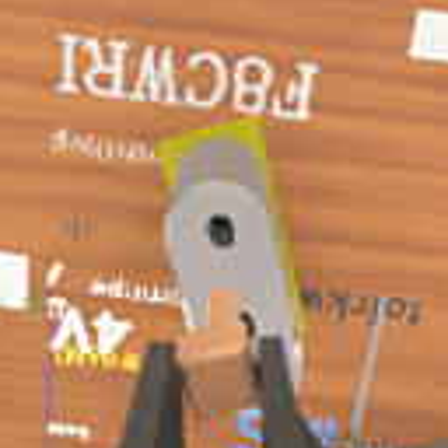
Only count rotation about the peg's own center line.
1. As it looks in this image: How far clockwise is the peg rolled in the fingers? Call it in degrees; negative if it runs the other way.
-11

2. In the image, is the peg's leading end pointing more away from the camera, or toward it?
Away
